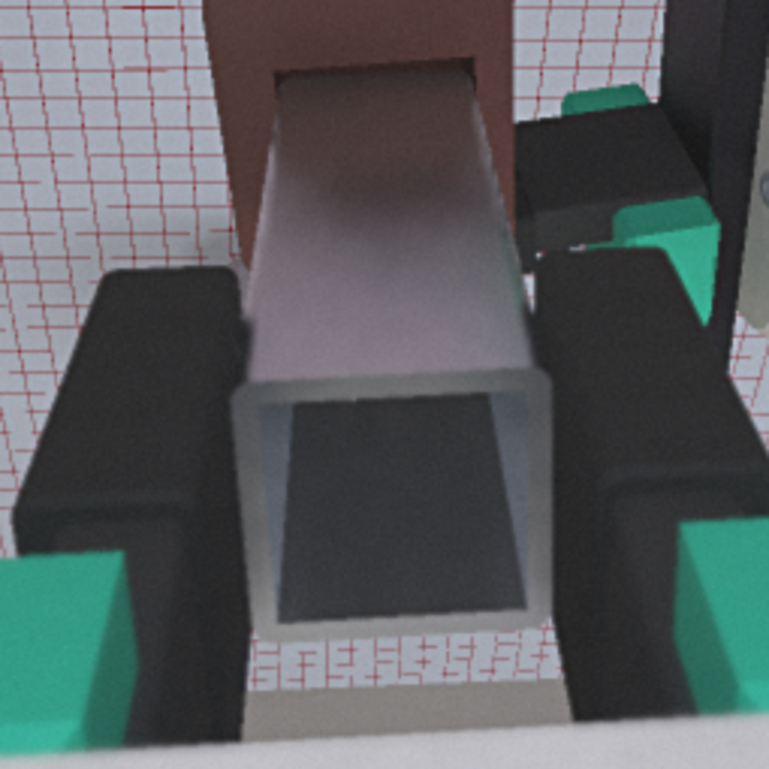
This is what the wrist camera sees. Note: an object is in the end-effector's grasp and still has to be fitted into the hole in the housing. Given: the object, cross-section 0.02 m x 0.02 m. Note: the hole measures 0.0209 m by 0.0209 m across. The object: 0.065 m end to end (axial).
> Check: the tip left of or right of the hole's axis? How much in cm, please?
Left, 0.03 cm

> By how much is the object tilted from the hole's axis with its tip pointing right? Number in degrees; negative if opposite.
1

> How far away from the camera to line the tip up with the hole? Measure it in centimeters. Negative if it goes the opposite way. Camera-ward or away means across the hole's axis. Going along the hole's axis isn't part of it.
-0.02

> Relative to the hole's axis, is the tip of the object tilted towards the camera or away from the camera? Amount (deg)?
Away, 16 degrees

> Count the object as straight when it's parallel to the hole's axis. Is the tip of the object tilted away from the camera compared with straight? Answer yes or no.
yes

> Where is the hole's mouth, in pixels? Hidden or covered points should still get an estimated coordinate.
[380, 146]

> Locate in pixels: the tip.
[379, 164]

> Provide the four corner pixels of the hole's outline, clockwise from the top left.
[272, 71], [475, 56], [479, 215], [293, 229]

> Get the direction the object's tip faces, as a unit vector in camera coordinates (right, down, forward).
[-0.05, -0.39, 0.92]

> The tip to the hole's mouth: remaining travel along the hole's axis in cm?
0.30 cm

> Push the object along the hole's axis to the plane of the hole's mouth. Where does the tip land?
[378, 148]

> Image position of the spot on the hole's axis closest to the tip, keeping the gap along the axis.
[382, 162]

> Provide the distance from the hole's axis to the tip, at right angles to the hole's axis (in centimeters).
0.04 cm
